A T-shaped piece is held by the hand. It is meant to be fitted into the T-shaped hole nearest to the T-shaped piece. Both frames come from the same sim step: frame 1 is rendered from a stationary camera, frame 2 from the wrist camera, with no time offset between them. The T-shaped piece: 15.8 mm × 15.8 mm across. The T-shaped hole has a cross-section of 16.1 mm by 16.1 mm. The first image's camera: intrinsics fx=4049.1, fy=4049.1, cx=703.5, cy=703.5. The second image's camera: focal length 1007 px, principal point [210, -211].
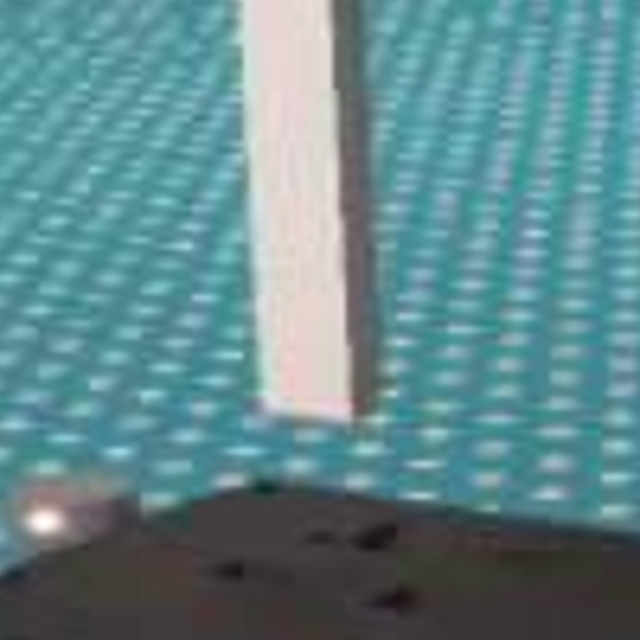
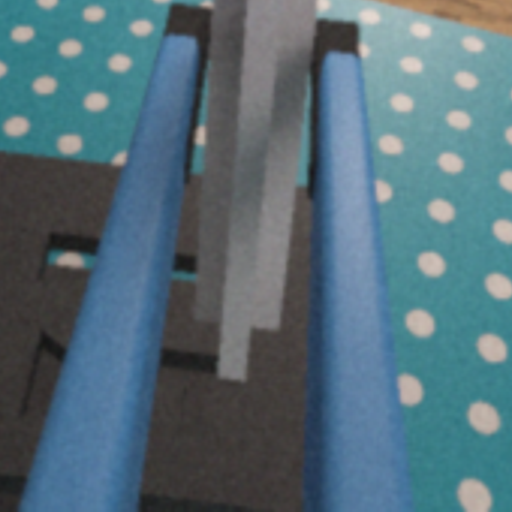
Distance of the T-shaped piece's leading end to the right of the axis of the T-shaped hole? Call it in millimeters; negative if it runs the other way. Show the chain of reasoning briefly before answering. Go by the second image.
Tip at [234, 339], T-shaped hole at [196, 393]
Gap along the axis ≈ 18.4 mm
Pushed straight in, it lands at [229, 396]
Its miss has a component of 33.2 px to the right
Scale that way ≈ 5.17 px/mm
Offset = 33.2 / 5.17 = 6.4 mm
Final answer: 6.4
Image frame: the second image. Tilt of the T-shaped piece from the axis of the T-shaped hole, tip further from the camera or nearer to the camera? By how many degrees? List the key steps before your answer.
Tip at [234, 339]
50 mm back along its center line: [252, 145]
If it were straight, that would be at [251, 150]
The difference has a component of 5.4 px further from the camera
At about 4.95 px/mm, that's 5.4 / 4.95 = 1.1 mm
Its back end leans asin(1.1 / 50) = 1° that way, so its tip points nearer to the camera
Final answer: 1° nearer
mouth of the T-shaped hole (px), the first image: [380, 534]
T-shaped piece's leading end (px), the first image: [338, 408]
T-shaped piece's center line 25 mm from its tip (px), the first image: [330, 239]
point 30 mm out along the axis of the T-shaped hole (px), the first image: [372, 334]
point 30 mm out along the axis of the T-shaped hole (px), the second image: [202, 296]
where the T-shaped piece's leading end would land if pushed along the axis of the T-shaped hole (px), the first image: [343, 529]
